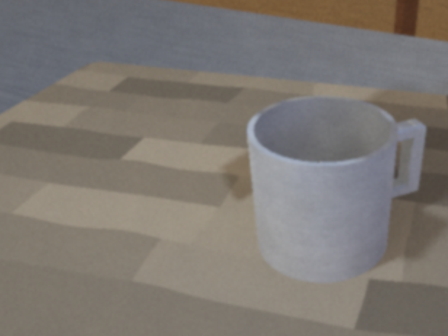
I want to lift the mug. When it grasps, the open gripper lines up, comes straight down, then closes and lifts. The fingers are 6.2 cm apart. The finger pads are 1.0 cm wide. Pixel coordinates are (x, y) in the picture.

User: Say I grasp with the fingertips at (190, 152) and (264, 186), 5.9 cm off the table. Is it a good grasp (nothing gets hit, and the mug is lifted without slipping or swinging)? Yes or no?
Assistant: No
